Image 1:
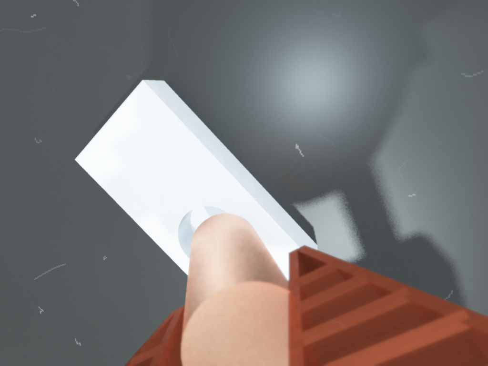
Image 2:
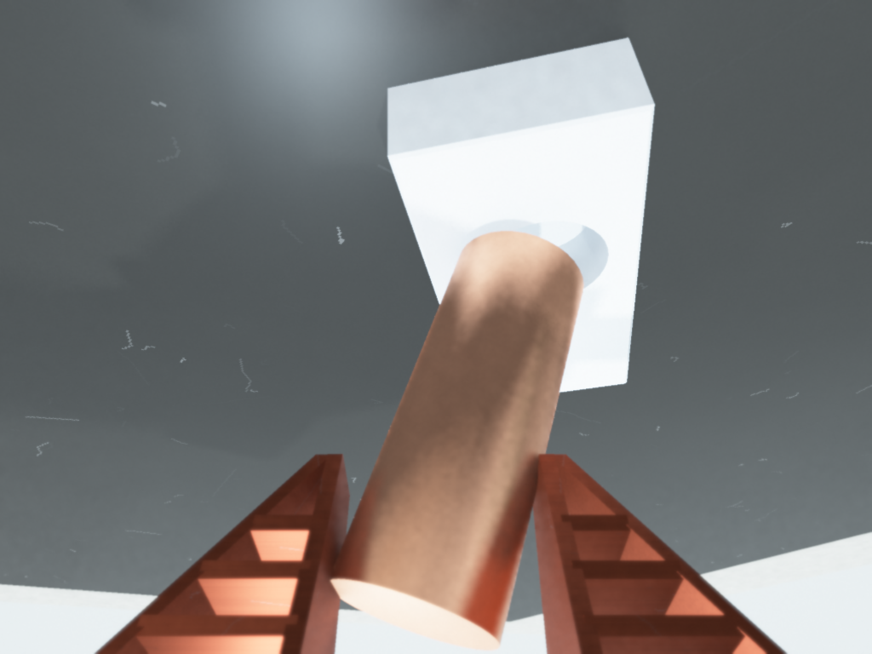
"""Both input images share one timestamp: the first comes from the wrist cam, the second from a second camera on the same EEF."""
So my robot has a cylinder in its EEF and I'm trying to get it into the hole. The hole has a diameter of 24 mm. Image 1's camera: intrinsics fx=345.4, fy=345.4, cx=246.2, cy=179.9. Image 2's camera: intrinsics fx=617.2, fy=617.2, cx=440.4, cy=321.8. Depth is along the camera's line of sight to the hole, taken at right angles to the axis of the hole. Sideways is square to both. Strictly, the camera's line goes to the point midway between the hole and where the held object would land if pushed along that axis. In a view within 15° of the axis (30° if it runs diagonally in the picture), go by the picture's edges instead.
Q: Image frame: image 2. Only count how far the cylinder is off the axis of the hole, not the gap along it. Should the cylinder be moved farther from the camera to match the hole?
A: Yes
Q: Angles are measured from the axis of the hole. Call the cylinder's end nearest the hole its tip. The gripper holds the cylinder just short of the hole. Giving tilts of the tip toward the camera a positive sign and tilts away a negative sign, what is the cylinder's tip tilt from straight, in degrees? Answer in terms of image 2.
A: -6°
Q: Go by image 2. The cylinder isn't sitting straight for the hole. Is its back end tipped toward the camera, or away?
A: Toward
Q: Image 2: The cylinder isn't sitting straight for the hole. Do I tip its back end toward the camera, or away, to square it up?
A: Away
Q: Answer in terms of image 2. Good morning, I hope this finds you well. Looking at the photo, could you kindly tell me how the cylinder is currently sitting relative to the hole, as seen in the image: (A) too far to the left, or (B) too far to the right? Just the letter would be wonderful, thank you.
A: A
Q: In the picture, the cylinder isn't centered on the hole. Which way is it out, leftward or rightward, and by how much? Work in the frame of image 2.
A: Leftward, 5 mm
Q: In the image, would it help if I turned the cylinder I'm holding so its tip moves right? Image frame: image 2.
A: No
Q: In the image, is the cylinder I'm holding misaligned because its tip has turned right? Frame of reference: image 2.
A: Yes
